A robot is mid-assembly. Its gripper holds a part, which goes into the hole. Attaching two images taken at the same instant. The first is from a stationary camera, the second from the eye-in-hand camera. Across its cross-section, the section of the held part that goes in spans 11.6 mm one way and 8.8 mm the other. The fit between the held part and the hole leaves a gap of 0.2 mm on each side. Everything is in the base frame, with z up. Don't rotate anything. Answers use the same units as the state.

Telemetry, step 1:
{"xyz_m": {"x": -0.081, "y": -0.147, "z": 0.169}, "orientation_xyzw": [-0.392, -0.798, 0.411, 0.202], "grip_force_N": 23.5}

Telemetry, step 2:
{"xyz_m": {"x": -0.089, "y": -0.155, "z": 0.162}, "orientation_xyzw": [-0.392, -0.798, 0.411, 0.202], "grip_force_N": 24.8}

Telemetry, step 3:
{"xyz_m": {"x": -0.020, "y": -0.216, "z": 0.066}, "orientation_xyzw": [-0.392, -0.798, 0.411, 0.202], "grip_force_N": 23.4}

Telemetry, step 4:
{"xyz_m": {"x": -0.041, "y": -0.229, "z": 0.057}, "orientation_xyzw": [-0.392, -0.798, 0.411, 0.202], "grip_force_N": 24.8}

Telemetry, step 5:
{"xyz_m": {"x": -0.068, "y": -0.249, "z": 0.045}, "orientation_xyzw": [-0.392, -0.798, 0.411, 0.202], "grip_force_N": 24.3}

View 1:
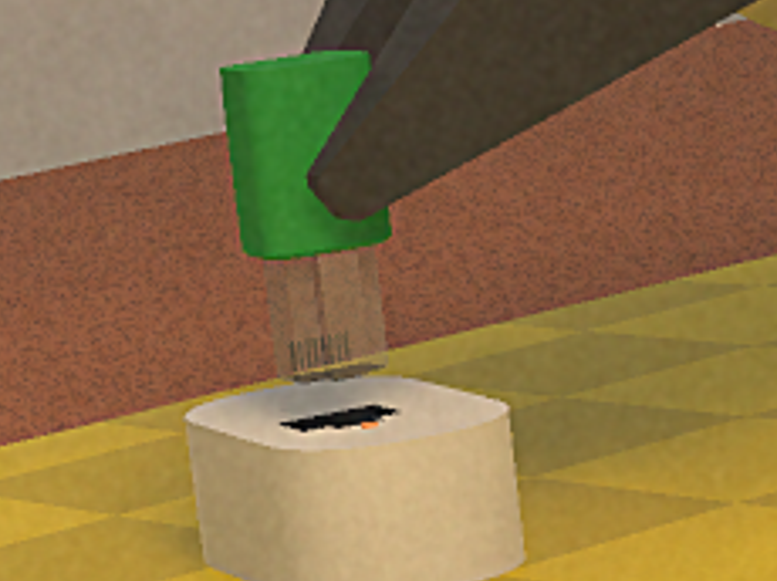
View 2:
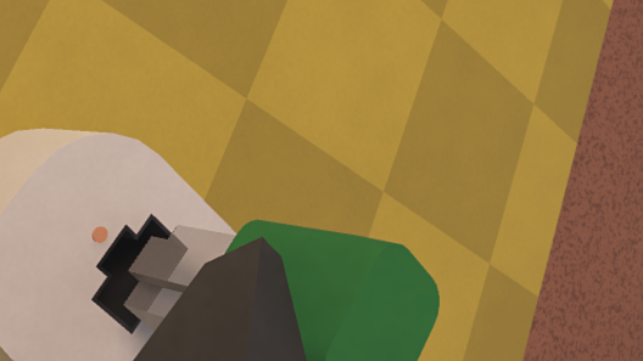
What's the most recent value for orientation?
[-0.392, -0.798, 0.411, 0.202]

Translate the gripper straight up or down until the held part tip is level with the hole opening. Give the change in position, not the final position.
{"x": 0.000, "y": 0.000, "z": -0.005}

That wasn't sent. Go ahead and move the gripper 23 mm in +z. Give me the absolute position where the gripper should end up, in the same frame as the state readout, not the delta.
{"x": -0.068, "y": -0.249, "z": 0.068}

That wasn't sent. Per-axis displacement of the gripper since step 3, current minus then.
{"x": -0.048, "y": -0.033, "z": -0.021}

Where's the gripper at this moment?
{"x": -0.068, "y": -0.249, "z": 0.045}
